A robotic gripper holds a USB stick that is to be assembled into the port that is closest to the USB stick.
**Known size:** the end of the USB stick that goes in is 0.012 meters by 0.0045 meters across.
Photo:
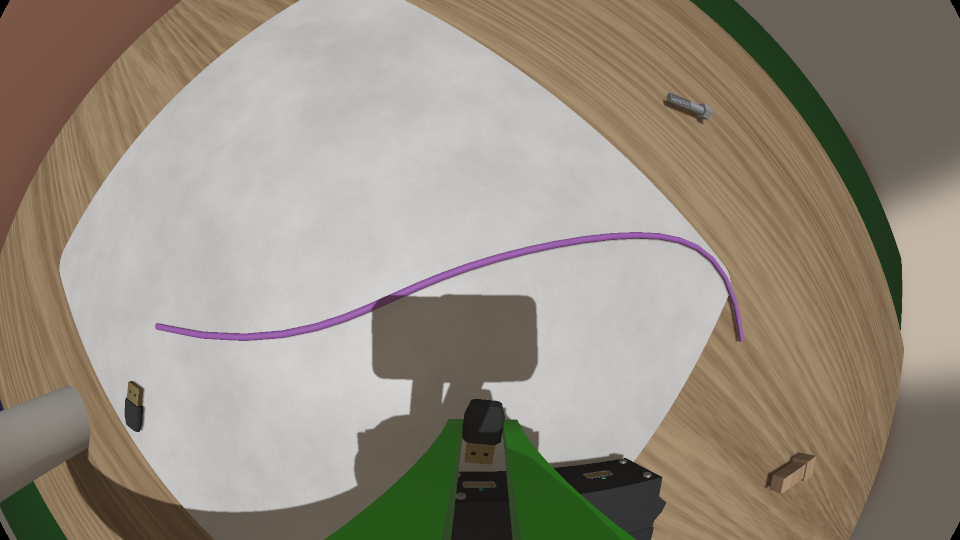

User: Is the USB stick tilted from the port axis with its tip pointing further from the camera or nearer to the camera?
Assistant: further
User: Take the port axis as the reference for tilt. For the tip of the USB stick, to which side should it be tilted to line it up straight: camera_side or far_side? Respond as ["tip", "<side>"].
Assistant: ["tip", "camera_side"]
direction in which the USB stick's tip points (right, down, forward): [-0.11, 0.99, 0.12]
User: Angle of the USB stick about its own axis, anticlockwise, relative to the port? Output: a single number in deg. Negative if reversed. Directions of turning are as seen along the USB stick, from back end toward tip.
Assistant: -8.0
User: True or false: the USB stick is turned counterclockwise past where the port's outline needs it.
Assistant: False
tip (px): (478, 460)
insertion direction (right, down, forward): [-0.05, 0.98, -0.20]
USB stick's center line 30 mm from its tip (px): (486, 404)
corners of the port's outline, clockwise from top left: (464, 482), (492, 482), (494, 486), (465, 487)
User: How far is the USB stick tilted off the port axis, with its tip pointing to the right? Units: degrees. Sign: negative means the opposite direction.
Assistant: -3.8
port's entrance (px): (479, 484)
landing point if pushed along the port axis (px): (477, 484)
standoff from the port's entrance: 11.8 mm
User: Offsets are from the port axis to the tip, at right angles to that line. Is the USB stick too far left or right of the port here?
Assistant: left
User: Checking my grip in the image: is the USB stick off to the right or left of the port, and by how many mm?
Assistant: Left, 1.0 mm
